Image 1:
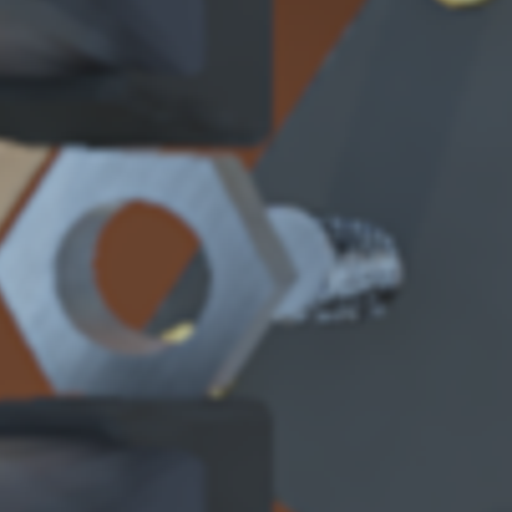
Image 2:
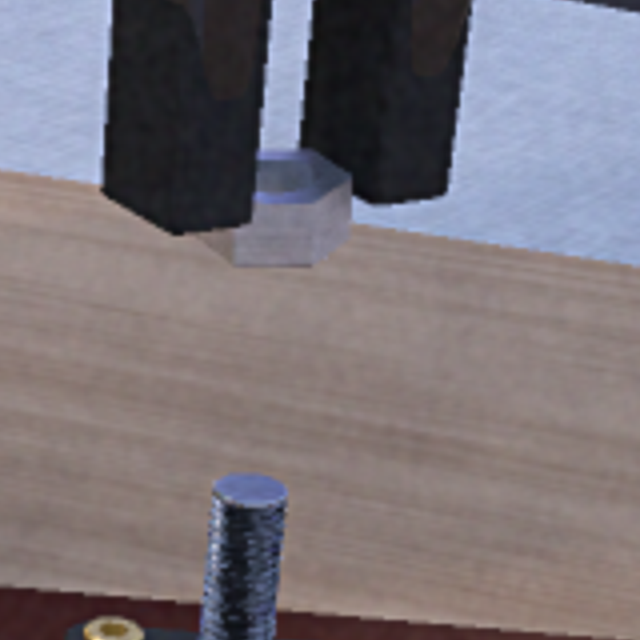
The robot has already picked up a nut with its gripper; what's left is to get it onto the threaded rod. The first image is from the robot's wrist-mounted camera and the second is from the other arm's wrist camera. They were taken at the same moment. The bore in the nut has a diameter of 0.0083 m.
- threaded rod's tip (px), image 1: (276,263)
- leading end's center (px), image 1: (167,266)
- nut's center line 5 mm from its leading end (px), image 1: (142,273)
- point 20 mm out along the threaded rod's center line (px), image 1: (186,251)
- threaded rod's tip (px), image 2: (250,487)
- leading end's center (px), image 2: (273,241)
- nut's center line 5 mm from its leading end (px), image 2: (274,193)
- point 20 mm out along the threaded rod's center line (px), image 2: (268,306)
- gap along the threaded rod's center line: 0.027 m
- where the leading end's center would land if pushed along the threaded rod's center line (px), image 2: (248,494)
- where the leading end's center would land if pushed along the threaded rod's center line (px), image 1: (294,279)
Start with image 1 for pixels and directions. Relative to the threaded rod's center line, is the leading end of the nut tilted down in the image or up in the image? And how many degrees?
up, 6°
